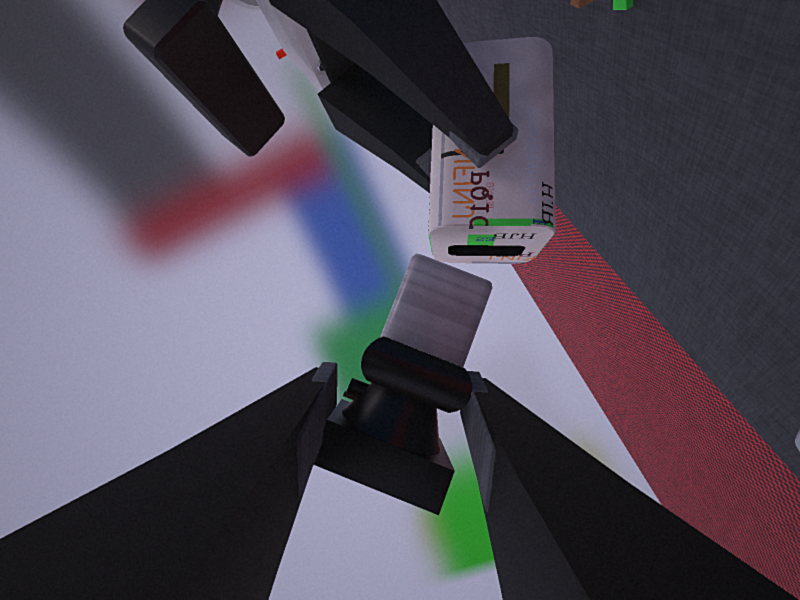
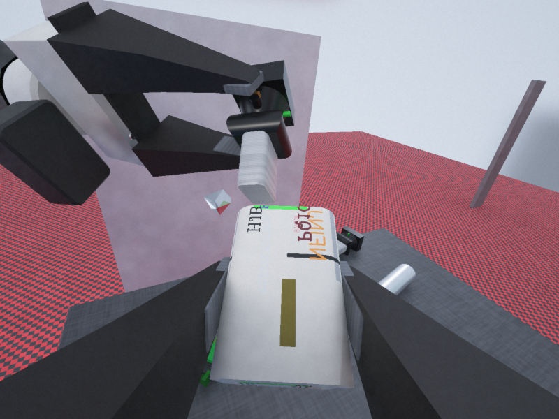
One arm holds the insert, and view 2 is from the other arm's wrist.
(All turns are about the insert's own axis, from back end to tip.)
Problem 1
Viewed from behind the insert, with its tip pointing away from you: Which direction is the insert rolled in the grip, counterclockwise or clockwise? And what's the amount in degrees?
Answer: 2 degrees clockwise
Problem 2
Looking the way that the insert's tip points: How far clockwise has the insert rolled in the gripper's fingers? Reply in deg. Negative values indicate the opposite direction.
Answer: 2
